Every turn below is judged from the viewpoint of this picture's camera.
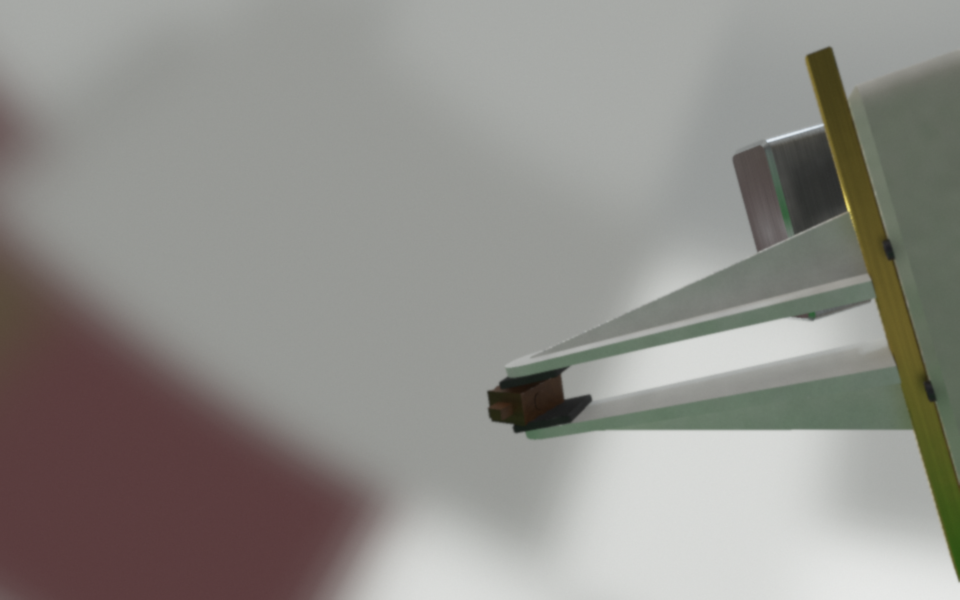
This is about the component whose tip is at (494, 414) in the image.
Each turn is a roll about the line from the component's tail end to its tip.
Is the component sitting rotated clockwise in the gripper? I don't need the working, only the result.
yes
